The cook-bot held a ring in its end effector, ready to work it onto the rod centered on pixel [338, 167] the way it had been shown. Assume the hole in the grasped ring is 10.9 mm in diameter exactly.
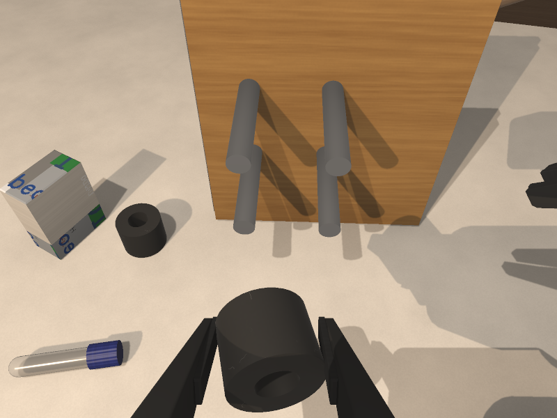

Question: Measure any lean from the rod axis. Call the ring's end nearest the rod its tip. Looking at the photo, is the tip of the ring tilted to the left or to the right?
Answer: To the left.
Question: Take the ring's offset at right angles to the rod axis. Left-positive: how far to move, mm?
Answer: -23.8 mm
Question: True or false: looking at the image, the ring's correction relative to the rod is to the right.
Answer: True
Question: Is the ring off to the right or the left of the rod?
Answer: It's off to the left.
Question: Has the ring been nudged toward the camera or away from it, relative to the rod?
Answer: Toward it
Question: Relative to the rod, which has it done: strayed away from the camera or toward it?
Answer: toward
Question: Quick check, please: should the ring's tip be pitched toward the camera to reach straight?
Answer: Yes
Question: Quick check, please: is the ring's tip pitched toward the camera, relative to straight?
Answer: No
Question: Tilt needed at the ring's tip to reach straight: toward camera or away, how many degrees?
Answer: Toward, 8°
